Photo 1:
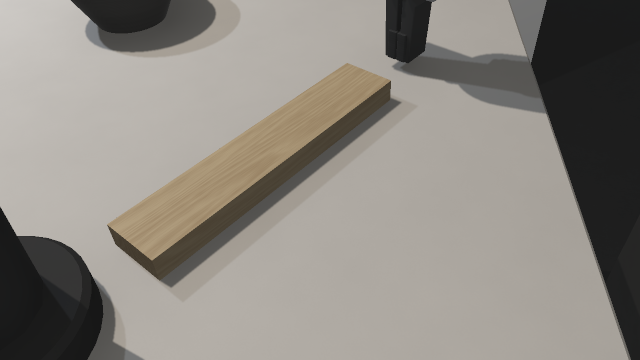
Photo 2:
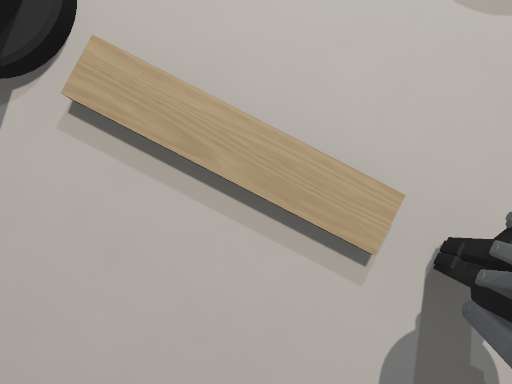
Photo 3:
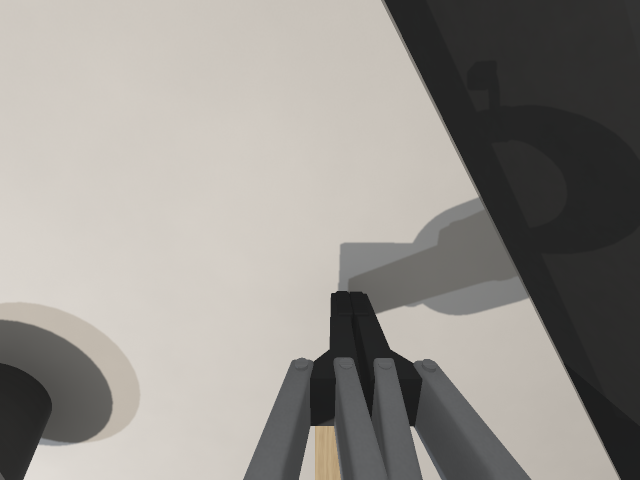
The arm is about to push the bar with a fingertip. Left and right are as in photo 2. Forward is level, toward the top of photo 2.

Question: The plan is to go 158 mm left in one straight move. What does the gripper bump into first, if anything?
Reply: The bar
